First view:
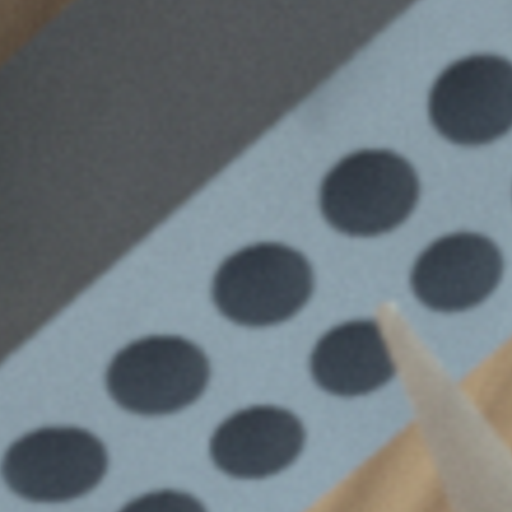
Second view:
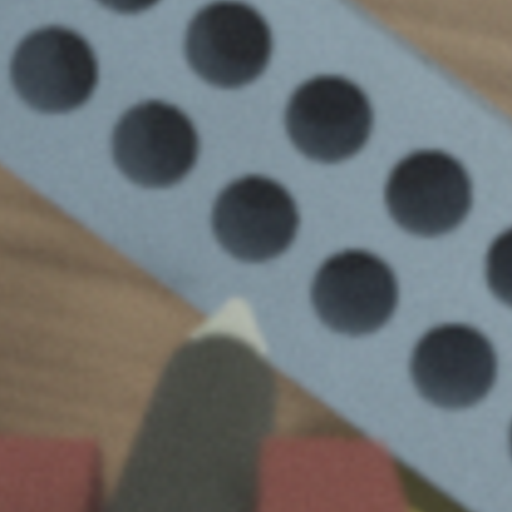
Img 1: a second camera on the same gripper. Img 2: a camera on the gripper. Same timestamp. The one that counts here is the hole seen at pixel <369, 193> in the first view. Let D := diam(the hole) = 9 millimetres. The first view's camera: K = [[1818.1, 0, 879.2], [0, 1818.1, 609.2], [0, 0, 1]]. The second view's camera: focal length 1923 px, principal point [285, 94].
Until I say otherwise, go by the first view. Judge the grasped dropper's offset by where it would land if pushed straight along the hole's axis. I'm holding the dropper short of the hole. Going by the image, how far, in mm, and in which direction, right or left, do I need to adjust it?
3.6 mm, right
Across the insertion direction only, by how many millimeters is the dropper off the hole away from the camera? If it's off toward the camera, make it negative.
-3.6 mm
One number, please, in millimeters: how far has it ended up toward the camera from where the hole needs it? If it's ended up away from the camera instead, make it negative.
+3.6 mm
